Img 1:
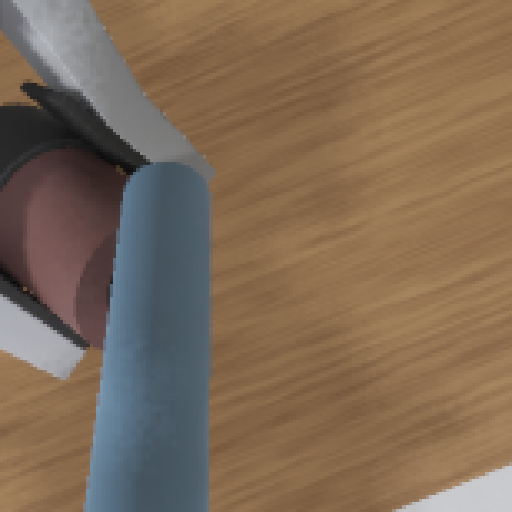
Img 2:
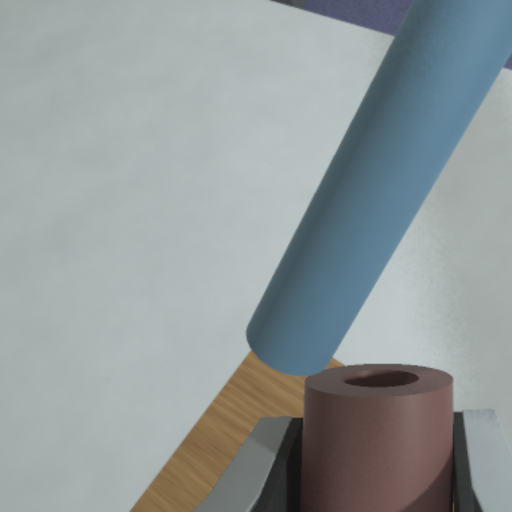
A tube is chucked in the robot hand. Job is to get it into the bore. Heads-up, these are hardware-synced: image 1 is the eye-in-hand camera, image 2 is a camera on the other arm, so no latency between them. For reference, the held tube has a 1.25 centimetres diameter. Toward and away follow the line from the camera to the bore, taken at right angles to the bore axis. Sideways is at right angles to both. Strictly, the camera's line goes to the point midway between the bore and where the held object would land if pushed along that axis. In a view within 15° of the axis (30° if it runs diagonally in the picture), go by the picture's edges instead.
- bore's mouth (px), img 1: (142, 283)
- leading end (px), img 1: (167, 199)
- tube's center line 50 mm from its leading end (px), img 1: (152, 432)
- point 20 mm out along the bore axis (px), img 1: (223, 344)
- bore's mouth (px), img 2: (380, 377)
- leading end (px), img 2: (289, 342)
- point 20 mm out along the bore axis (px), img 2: (382, 258)
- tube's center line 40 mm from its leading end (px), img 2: (427, 90)
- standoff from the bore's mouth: 8 mm
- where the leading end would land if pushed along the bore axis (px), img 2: (287, 401)
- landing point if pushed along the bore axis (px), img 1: (134, 177)
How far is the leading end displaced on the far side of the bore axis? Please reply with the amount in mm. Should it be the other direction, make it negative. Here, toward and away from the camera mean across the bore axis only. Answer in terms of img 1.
-15
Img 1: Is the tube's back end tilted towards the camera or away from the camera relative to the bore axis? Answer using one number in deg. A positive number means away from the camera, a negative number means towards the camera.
-27.5
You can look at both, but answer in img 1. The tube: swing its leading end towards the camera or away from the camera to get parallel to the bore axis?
towards
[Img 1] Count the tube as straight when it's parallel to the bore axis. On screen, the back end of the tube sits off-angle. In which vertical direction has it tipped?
Down
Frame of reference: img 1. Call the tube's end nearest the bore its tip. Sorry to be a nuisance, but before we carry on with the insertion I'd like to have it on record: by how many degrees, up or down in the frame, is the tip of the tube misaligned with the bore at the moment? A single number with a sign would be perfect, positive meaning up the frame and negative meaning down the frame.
+27.4°
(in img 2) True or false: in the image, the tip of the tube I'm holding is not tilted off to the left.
False
